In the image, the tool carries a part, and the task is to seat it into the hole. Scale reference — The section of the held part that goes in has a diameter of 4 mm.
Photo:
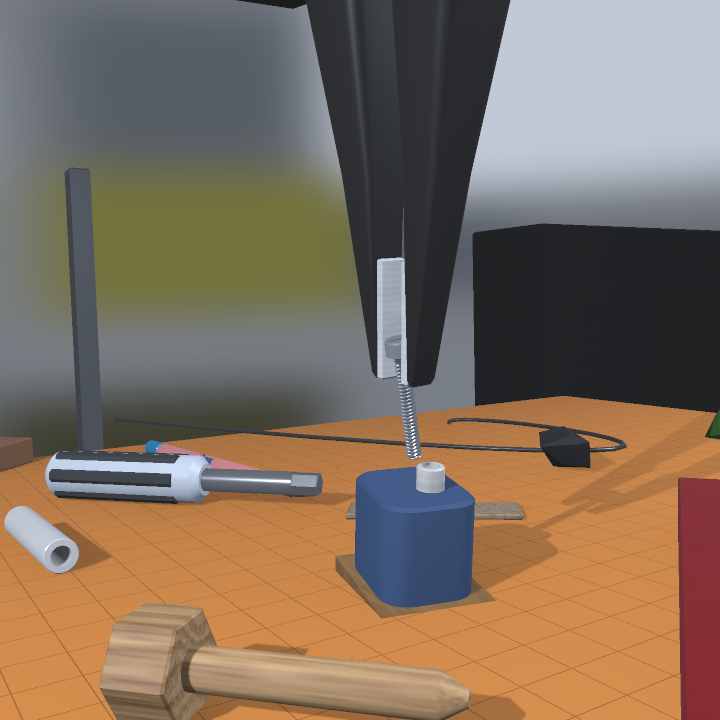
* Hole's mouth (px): (430, 465)
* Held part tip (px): (414, 456)
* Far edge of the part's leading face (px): (414, 453)
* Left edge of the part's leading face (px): (407, 457)
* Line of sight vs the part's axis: 64°
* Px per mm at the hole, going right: 3.8
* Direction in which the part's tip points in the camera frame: [0.14, 0.94, 0.32]
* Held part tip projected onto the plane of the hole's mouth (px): (414, 464)
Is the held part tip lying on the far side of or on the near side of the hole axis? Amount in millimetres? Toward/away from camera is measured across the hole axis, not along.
Far side, 0.1 mm
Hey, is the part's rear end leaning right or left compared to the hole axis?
Left
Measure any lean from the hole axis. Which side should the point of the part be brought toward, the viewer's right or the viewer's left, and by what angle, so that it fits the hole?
The viewer's left, 8°
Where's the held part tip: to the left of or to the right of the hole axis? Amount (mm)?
Left, 4.4 mm
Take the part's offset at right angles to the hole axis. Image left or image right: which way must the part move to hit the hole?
Image right
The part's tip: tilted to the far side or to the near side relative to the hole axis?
Far side
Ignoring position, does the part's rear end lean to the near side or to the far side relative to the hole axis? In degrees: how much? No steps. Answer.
Near side, 9°
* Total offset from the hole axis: 4.4 mm
